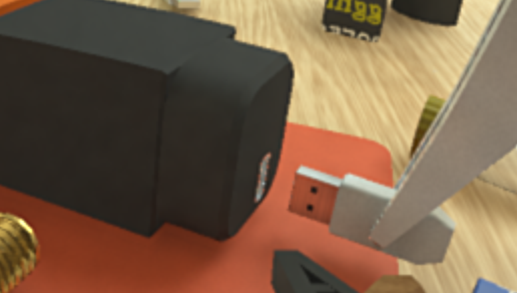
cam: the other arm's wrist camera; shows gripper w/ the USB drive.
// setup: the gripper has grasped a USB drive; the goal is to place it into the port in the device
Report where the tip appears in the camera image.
[294, 188]

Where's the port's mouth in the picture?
[262, 178]

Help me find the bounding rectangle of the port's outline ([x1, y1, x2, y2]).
[255, 154, 268, 202]

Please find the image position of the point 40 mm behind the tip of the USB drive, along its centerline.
[439, 239]

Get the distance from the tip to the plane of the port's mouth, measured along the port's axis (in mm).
9.0 mm

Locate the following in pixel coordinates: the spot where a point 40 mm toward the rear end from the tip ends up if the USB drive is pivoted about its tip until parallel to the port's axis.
[439, 239]

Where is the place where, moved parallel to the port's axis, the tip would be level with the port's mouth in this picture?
[262, 178]

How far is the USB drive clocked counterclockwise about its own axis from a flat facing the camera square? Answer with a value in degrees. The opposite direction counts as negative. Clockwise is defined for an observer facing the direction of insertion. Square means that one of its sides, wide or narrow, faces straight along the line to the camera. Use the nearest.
28

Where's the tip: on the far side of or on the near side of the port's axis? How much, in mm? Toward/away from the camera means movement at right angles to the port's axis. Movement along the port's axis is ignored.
Hard to tell from this view: probably between 8.0 mm to the near side and 2.0 mm to the far side. A closer look or another angle would help.

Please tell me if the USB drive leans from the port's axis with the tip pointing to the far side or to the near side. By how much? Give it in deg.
0 degrees
